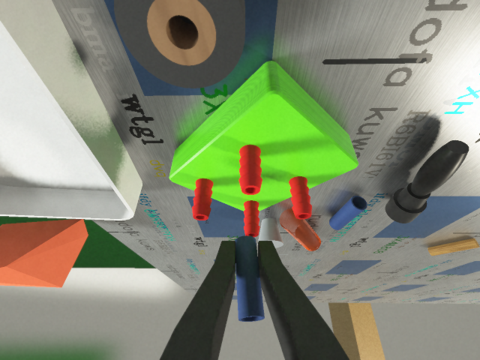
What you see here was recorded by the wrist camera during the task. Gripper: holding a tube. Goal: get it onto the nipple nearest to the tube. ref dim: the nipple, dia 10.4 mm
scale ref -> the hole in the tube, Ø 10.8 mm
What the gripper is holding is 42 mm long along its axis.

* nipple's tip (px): [251, 235]
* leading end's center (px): [245, 240]
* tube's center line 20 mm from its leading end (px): [247, 273]
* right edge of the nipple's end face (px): [258, 235]
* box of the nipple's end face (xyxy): [245, 232, 258, 237]
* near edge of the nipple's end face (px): [251, 232]
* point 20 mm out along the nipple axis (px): [252, 268]
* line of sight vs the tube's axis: 63.5 degrees
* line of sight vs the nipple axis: 69.8 degrees
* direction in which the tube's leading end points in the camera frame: [-0.06, -0.75, 0.66]
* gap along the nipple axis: 4 mm
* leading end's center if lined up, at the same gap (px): [252, 240]
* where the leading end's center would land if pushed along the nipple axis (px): [245, 234]

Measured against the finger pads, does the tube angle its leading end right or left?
left

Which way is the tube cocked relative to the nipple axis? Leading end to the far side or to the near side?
far side

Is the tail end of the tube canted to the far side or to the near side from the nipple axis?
near side

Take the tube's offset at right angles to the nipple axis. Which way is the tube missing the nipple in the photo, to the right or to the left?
It's missing it to the left.

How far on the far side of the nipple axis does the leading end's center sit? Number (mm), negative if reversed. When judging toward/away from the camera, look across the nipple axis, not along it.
0
